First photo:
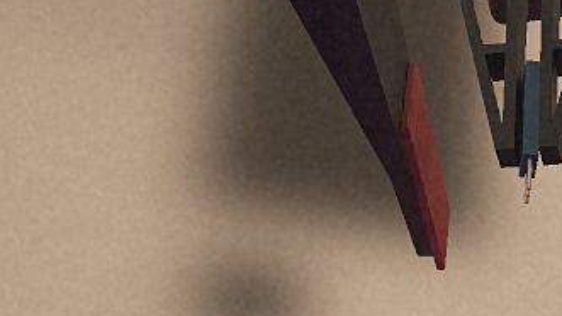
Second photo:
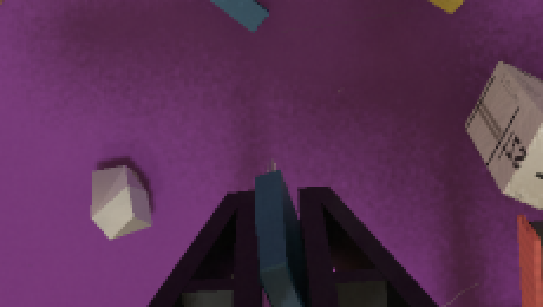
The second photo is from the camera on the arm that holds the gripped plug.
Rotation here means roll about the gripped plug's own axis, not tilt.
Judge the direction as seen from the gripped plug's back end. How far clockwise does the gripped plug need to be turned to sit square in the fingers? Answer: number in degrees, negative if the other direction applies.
+16
